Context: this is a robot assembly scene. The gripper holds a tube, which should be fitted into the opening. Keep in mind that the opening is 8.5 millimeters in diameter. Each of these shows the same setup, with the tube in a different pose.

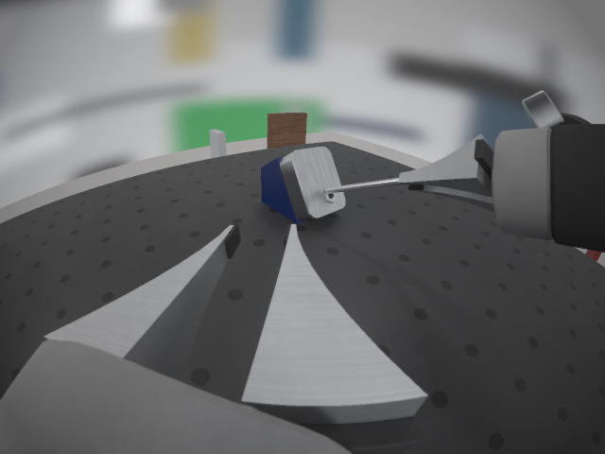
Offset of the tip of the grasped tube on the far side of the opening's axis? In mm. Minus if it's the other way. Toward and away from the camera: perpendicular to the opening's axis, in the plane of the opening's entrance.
-8

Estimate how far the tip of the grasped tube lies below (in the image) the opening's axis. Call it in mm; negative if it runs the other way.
-5

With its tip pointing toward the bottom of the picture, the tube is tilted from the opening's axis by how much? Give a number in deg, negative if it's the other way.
-7
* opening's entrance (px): [331, 194]
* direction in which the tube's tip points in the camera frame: [-0.75, 0.04, 0.66]

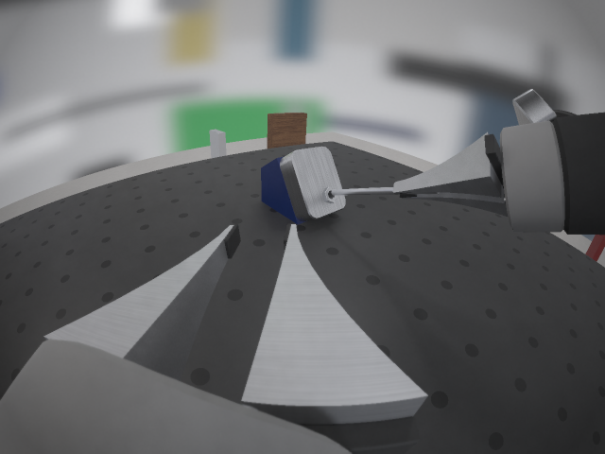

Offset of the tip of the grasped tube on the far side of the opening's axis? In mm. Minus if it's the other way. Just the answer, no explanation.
2

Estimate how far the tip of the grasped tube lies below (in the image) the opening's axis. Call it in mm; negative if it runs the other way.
-2

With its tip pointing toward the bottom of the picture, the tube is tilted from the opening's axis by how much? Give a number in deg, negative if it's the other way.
-9
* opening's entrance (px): [331, 194]
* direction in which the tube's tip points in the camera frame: [-0.55, -0.08, 0.83]

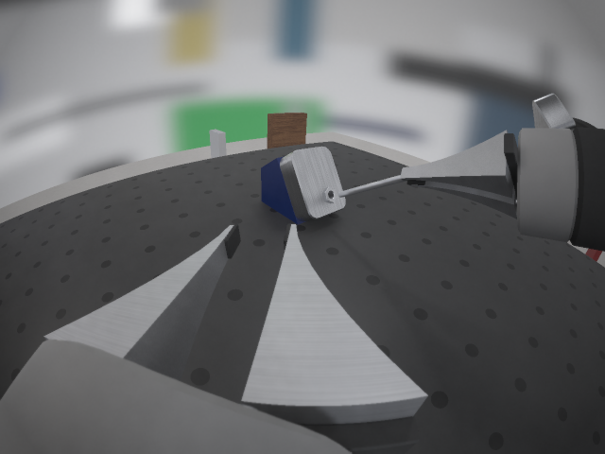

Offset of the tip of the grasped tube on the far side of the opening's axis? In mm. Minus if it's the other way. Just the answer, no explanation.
2

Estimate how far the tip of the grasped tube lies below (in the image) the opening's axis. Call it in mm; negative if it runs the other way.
3
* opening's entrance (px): [331, 194]
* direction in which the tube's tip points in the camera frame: [-0.53, 0.08, 0.84]

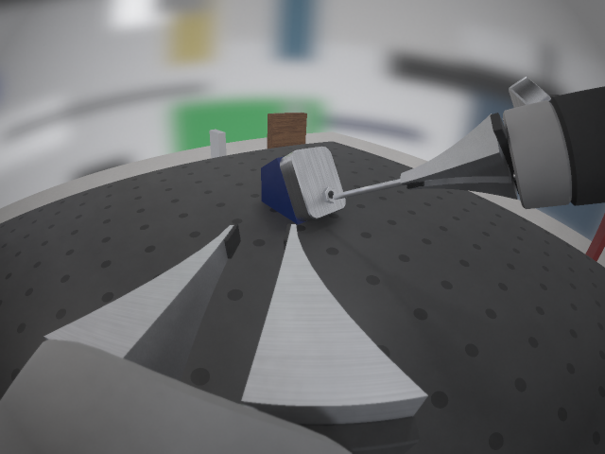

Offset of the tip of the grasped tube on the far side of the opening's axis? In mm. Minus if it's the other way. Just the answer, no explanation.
-2

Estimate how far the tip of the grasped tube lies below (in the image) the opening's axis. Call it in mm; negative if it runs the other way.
3

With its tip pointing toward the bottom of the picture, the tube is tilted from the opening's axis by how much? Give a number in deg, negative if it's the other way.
-1
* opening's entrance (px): [331, 194]
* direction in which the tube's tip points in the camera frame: [-0.62, 0.08, 0.78]

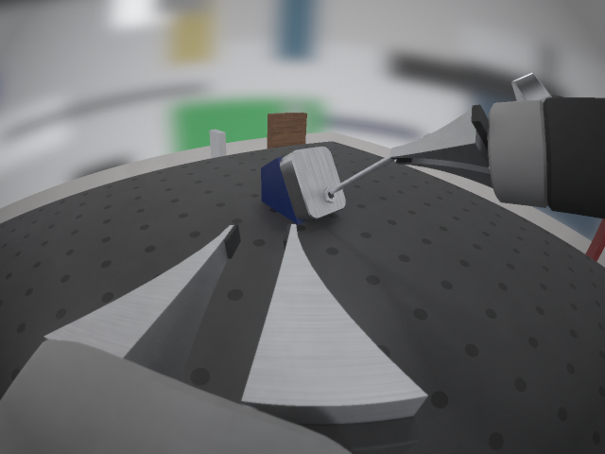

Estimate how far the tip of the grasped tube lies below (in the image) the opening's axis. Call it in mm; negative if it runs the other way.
-3

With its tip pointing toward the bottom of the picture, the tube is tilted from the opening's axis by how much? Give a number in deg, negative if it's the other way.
11
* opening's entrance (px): [331, 194]
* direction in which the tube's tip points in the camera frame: [-0.60, 0.29, 0.75]

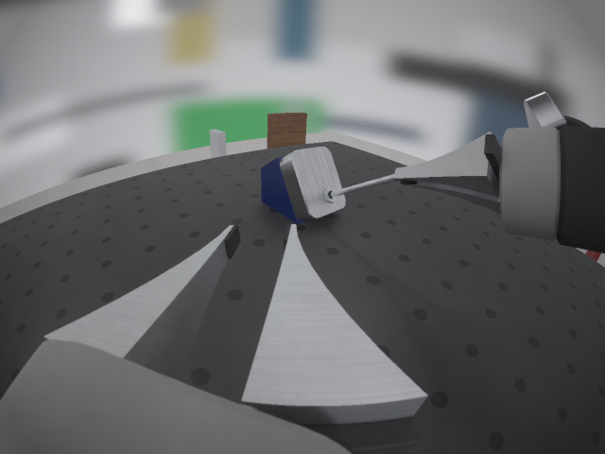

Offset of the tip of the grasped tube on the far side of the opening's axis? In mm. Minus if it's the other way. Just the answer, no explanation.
0

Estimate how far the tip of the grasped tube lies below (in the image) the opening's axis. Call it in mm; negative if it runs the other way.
0

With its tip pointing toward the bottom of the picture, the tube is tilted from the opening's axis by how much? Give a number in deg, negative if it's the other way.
0
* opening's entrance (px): [331, 194]
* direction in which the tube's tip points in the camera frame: [-0.58, 0.09, 0.81]

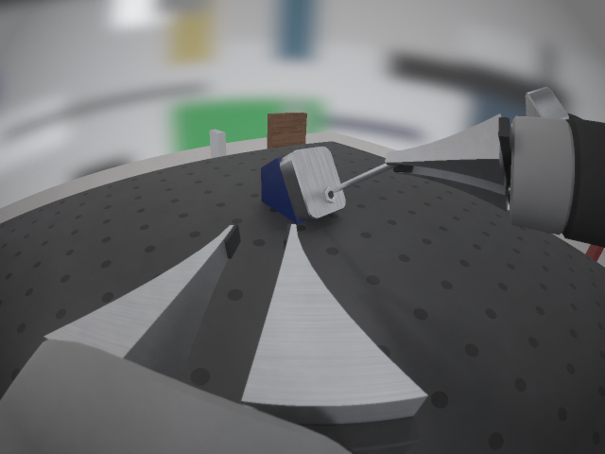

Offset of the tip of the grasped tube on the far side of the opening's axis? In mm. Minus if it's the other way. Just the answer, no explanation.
-2

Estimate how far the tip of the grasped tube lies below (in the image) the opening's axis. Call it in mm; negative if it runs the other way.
-4

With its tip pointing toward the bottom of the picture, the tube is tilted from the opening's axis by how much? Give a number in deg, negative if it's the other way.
5
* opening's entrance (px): [331, 194]
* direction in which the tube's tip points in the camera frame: [-0.45, 0.13, 0.89]

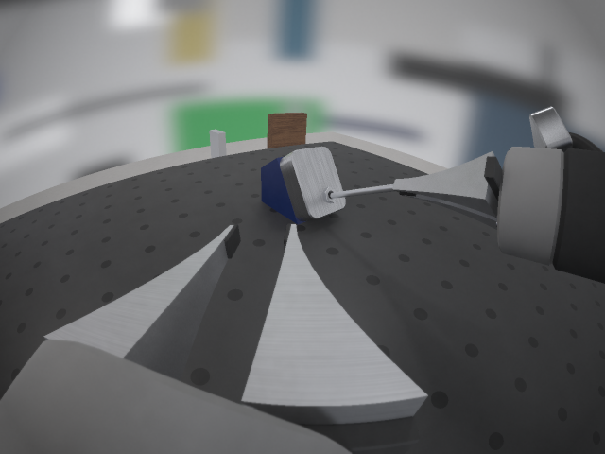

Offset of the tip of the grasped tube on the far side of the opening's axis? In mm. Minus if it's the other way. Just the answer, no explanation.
-1

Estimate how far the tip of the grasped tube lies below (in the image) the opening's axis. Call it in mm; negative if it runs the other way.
1

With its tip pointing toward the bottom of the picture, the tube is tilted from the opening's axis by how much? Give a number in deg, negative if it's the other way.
-5
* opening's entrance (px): [331, 194]
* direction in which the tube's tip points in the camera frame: [-0.57, 0.00, 0.82]
